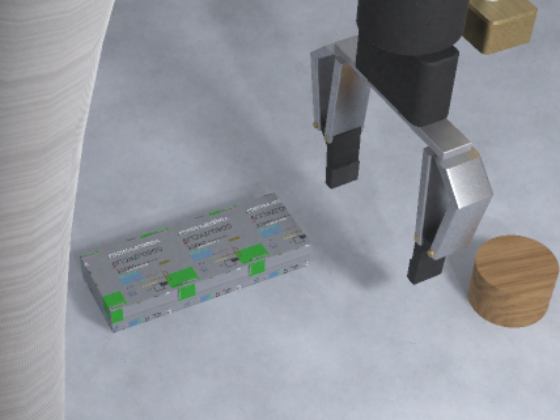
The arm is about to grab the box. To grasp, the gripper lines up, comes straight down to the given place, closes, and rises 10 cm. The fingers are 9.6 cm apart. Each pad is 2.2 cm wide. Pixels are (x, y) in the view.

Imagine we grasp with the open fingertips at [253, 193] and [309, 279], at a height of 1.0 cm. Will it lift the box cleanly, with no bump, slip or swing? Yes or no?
Yes
